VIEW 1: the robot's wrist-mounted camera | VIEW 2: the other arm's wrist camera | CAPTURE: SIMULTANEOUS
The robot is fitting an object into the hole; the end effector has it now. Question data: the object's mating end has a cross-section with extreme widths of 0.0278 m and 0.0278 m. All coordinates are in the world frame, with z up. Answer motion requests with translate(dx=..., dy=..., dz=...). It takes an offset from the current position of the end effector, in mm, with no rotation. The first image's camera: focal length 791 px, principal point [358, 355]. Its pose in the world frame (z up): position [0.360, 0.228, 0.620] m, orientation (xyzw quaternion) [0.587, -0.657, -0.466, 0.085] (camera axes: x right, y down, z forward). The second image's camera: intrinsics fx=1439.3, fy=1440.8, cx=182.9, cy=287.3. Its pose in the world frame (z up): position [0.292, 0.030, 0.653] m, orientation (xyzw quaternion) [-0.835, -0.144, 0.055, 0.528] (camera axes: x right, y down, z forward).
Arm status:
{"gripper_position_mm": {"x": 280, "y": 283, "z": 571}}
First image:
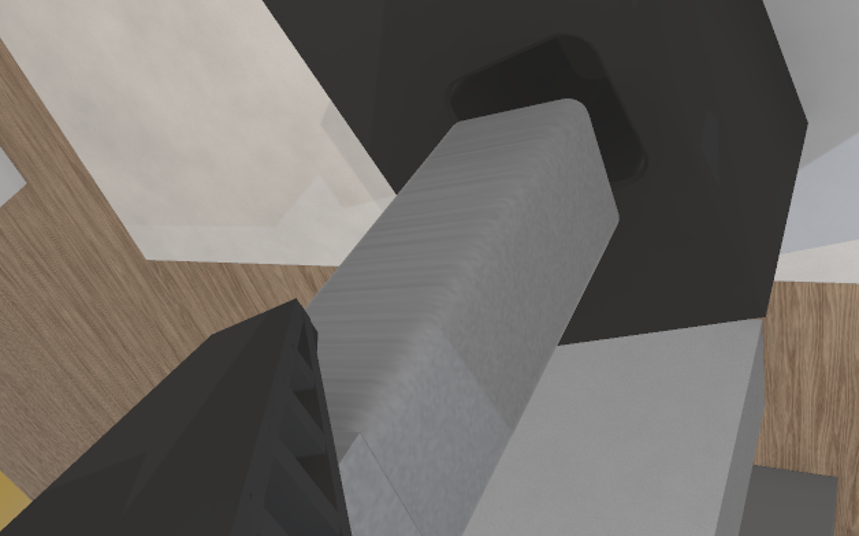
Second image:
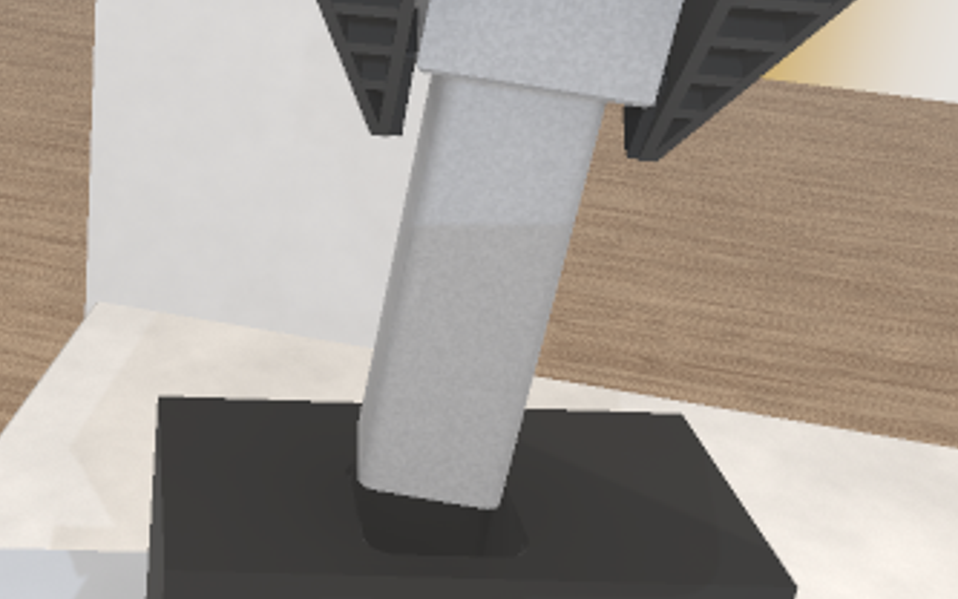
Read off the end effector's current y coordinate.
283 mm
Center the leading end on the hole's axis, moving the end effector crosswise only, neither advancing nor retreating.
translate(dx=3, dy=1, dz=0)
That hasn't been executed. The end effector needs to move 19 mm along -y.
translate(dx=0, dy=-19, dz=0)
